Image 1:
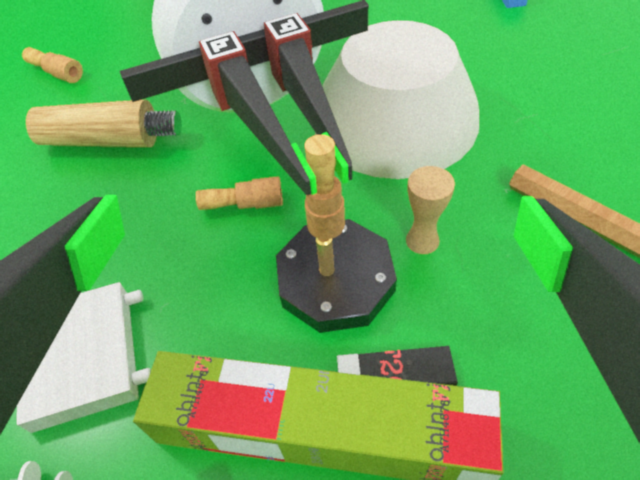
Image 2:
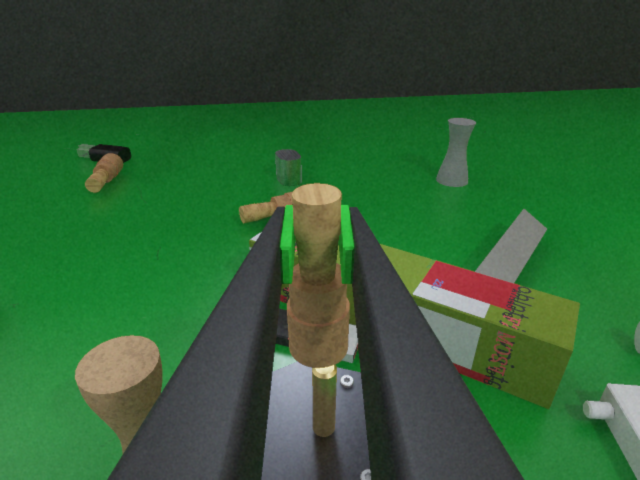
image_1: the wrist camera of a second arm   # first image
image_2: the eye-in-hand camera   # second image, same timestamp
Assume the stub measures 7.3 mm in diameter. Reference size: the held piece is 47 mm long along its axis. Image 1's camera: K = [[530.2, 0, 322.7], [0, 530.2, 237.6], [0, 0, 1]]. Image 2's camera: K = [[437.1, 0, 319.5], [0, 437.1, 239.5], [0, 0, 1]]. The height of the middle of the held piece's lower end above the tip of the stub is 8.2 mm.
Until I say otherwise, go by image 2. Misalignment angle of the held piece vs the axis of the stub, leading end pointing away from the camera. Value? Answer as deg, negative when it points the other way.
1.3

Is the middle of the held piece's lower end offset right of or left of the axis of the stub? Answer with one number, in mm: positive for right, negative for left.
-1.8

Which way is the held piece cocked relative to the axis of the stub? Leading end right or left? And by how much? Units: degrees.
right, 0.8°

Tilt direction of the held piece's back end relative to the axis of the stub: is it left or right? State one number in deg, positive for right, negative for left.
-0.8
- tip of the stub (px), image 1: (323, 237)
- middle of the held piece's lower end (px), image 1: (326, 225)
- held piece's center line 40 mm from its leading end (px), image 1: (320, 158)
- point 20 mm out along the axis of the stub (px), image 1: (320, 209)
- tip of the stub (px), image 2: (324, 366)
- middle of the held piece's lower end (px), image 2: (318, 346)
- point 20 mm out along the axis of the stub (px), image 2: (325, 313)
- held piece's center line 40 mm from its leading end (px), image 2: (317, 221)
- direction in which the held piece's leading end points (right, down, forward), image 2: [0.01, 0.85, 0.52]
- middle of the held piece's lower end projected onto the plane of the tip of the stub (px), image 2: (318, 367)
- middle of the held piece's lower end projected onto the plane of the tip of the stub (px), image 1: (327, 236)
